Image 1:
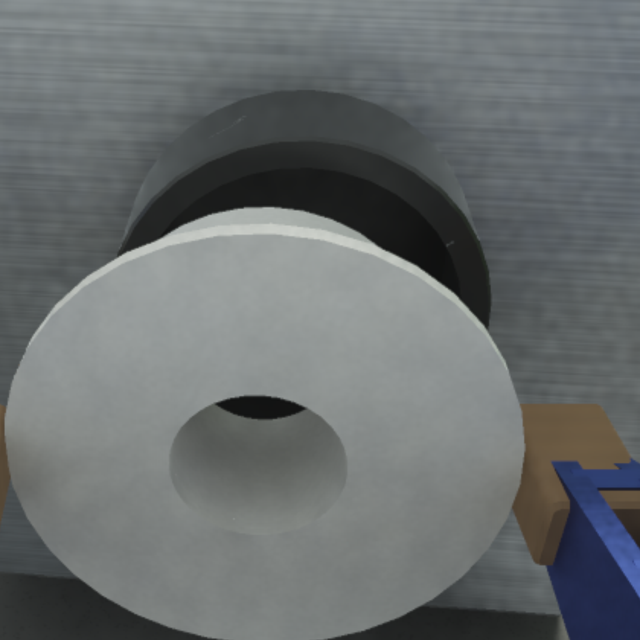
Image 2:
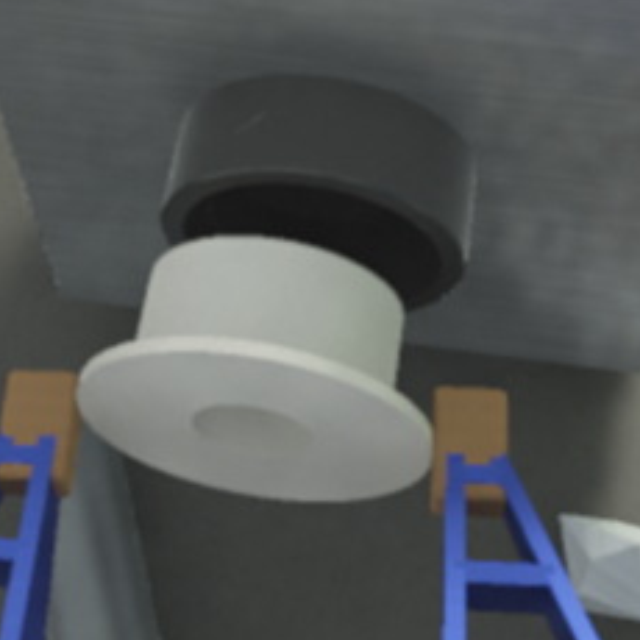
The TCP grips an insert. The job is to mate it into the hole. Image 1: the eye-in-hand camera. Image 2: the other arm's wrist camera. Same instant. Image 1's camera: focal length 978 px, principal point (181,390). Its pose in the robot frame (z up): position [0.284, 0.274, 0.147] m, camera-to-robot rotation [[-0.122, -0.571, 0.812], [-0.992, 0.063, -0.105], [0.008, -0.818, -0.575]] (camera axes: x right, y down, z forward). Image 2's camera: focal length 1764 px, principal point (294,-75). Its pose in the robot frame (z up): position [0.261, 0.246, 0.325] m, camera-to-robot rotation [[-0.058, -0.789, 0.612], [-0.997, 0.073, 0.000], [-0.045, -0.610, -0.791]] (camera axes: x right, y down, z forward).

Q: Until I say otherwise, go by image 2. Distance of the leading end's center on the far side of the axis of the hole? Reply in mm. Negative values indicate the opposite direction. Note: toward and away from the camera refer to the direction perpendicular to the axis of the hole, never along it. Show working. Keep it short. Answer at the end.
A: Image 2: leading end at (276,299), hole at (311,249)
Image 1: leading end at (262,358), hole at (296,320)
Let g be the gap along the axis, d the offset away from image 2's camera, and s the offset to the right in image 2
s ≈ -3.8 mm
In image 2 it looks 8.2 mm out along the axis: 0.89 g + 0.45 d = 8.2
In image 1 it looks 4.4 mm out along the axis: 0.51 g + 0.84 d + 0.17 s = 4.4
Solving: g = 8.9 mm, d = 0.6 mm
Answer: 0.6

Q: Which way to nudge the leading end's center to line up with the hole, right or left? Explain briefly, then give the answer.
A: Leading end at (276,299), hole at (311,249)
Gap along the axis ≈ 8.9 mm
Pushed straight in, it lands at (286,246)
Its miss has a component of 25.0 px left
Scale that way ≈ 6.64 px/mm
Offset = 25.0 / 6.64 = 3.8 mm
Answer: right
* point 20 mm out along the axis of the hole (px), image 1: (295,416)
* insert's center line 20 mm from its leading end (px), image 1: (257,466)
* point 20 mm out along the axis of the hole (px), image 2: (289,373)
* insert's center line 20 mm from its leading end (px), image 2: (253,428)
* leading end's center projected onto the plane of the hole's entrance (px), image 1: (264,319)

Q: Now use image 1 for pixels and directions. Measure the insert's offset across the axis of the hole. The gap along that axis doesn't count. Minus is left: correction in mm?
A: 3.8 mm
